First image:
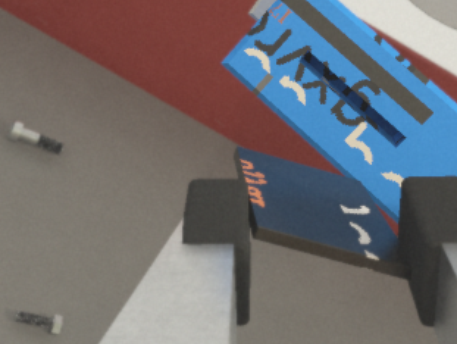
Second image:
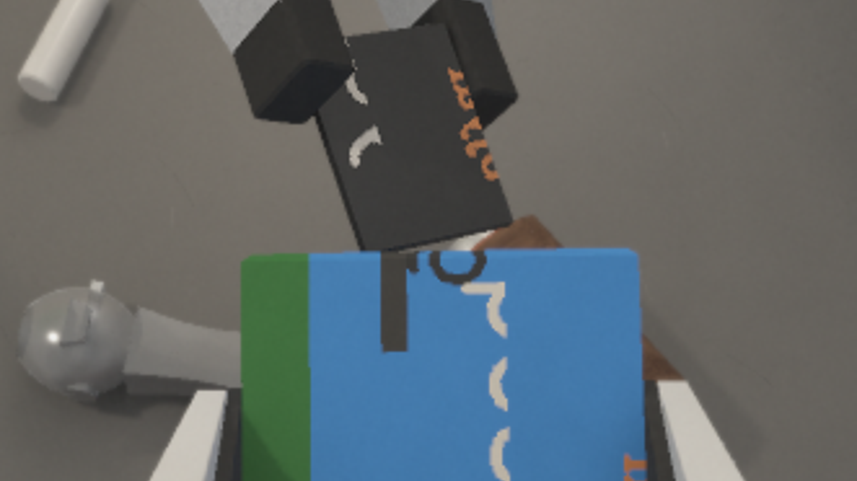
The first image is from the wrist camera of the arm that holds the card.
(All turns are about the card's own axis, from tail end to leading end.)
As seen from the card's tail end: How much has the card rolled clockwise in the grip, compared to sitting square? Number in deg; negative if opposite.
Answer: 20
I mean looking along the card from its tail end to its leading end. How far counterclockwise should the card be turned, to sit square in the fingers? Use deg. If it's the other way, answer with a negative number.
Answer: 20
